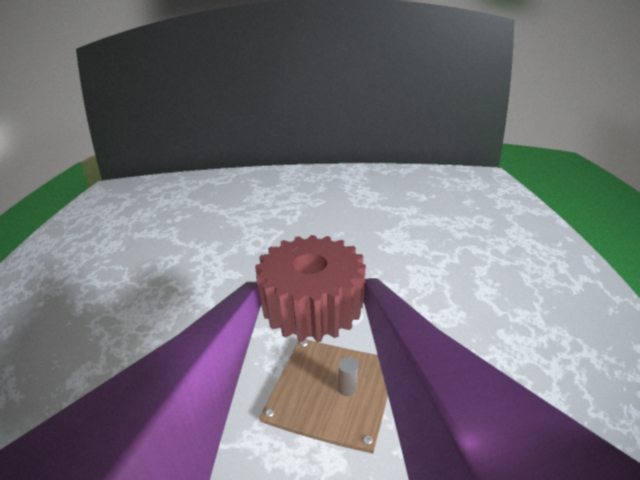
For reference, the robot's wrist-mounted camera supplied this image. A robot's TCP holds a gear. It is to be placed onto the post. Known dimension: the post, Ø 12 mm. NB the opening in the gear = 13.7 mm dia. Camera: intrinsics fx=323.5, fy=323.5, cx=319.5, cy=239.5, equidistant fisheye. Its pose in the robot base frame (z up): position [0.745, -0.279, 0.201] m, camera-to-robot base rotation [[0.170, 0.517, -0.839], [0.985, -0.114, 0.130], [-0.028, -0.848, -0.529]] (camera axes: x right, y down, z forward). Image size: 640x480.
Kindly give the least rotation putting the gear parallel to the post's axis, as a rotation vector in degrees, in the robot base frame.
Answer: [0, 0, 0]
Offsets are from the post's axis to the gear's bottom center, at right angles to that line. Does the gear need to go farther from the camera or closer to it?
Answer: Farther from the camera, by 15.4 mm.
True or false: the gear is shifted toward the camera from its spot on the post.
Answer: True
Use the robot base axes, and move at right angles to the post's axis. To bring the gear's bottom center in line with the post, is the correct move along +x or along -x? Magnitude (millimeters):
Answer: 11.4 mm -x
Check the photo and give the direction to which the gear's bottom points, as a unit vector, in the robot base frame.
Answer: [0.00, 0.00, -1.00]
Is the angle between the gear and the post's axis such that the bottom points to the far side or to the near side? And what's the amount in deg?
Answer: 0°
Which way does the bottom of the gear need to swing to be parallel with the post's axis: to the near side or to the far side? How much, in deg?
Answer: 0°
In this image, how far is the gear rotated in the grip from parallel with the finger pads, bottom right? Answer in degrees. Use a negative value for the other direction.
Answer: 0
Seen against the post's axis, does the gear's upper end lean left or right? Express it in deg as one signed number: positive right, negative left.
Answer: 0
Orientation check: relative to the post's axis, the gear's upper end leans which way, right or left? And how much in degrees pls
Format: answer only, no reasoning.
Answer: 0°
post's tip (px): (348, 364)
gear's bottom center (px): (312, 304)
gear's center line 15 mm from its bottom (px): (310, 277)
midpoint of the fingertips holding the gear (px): (311, 289)
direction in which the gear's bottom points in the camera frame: [0.03, 0.85, 0.53]
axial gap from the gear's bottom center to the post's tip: 66.6 mm
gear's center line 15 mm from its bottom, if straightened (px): (310, 277)
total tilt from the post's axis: 0°
